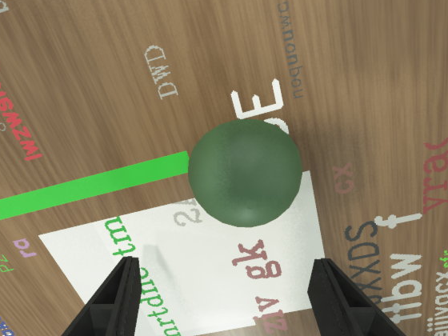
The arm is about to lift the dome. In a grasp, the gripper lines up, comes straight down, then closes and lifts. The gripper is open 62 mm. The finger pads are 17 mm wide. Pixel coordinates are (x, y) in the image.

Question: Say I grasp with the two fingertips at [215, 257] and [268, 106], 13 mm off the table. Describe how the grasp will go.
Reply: It slips out of the fingers as they lift.
